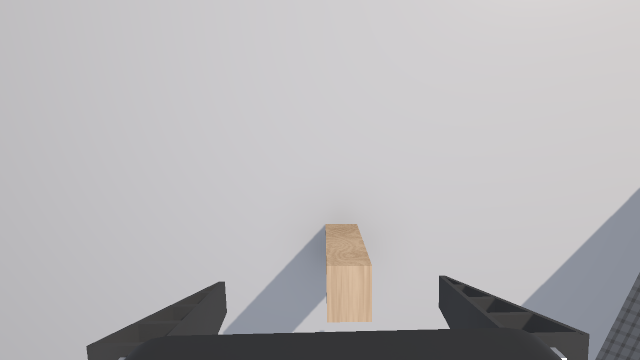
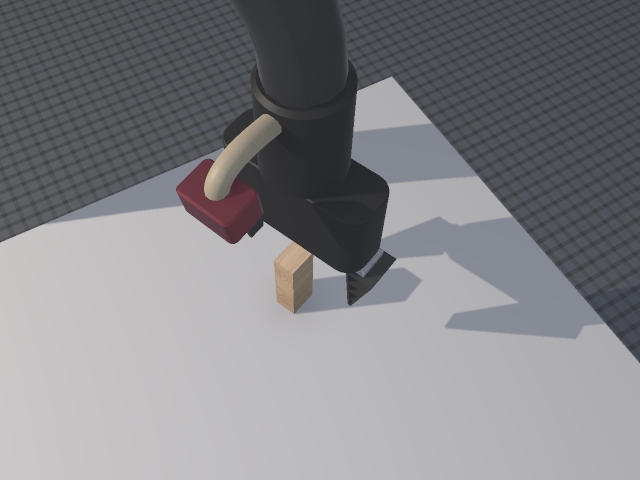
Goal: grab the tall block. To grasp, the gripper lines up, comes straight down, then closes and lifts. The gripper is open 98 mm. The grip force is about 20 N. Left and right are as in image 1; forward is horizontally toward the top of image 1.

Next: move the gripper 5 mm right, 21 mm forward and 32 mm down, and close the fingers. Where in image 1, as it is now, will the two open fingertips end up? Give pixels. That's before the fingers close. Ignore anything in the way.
[250, 233] and [432, 228]

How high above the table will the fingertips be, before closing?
32 mm

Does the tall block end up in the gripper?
Yes.

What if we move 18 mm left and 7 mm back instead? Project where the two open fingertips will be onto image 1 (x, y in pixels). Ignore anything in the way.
[187, 310] and [398, 305]

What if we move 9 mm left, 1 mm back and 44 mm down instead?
[230, 264] and [399, 259]
